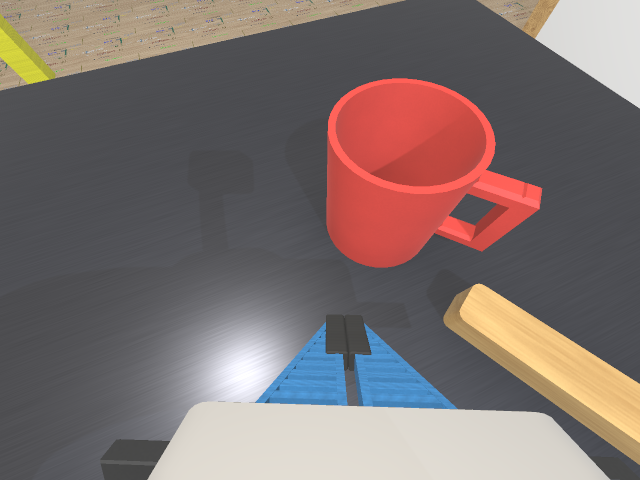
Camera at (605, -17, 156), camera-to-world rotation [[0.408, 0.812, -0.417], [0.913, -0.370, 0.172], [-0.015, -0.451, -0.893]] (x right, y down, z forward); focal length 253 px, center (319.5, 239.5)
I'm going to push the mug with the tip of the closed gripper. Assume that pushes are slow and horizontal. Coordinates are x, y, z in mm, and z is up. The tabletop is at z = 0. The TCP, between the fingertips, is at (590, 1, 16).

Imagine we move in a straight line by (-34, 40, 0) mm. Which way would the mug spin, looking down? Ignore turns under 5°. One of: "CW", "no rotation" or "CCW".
no rotation

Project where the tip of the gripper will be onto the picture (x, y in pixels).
(377, 241)

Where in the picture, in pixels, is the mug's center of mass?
(396, 195)

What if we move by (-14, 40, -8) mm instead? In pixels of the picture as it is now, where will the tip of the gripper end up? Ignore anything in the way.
(392, 274)

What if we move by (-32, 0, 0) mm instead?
(318, 269)

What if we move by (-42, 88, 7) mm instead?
(439, 198)

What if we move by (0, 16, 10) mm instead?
(373, 305)

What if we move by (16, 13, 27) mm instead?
(393, 333)
